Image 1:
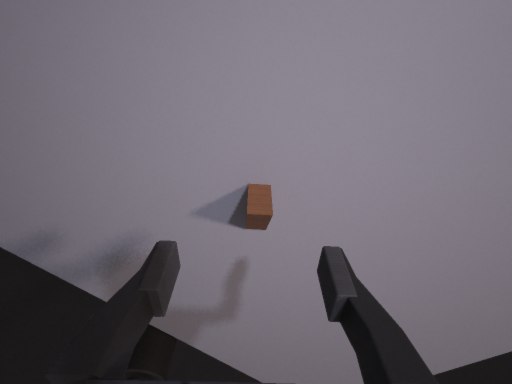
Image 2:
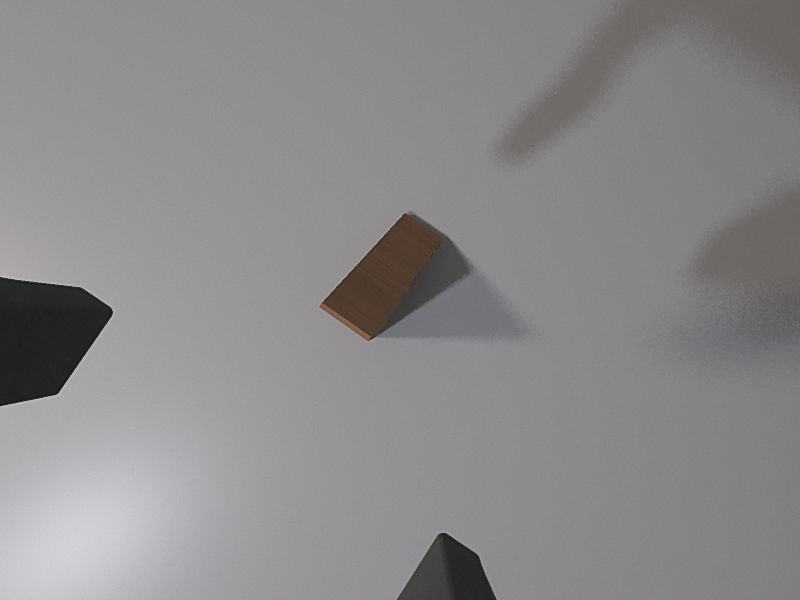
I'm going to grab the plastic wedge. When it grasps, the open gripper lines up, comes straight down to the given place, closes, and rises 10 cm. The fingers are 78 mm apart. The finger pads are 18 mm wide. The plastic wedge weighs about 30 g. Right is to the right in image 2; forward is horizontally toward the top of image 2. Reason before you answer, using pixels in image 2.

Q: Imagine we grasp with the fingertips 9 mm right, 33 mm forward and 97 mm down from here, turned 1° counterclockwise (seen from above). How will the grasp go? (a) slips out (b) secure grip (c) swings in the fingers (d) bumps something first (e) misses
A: Open fingertips: [272, 261] and [429, 359]
Their height above the table: 27 mm
Way in: clear.
The fingers overlap it by 20 mm from their tips.
Width at the pads: 23 mm
Once gripped, the pads press on it head-on.
Weight: about 30 g
Center of mass: [378, 286], 16 mm horizontally from the middle of where it's gripped
The pads can hold that.
Answer: b
